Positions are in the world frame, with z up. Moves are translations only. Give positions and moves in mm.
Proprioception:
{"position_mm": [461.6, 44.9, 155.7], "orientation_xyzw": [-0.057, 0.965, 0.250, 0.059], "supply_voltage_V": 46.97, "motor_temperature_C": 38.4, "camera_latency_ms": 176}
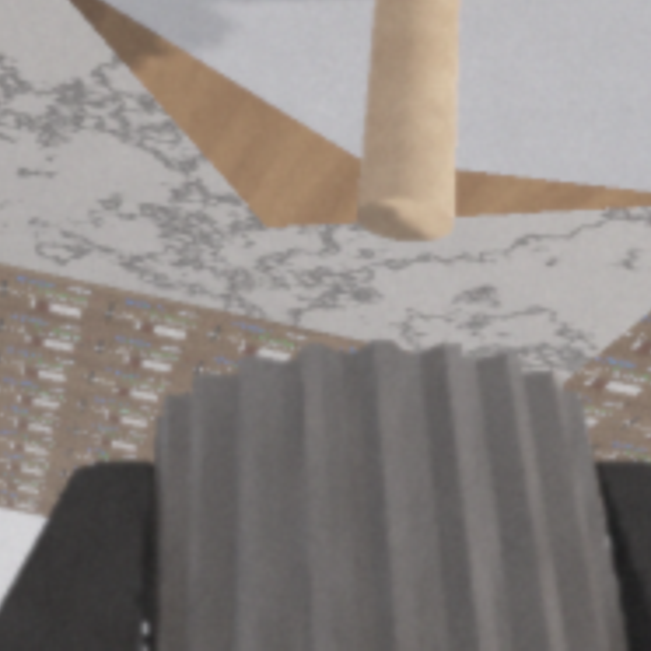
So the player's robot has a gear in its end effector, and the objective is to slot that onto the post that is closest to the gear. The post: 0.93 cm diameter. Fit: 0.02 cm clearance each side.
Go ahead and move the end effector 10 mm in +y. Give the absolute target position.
[461.6, 54.9, 155.7]

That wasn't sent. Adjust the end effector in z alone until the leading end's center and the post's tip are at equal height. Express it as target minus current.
[0.0, 0.0, -16.8]
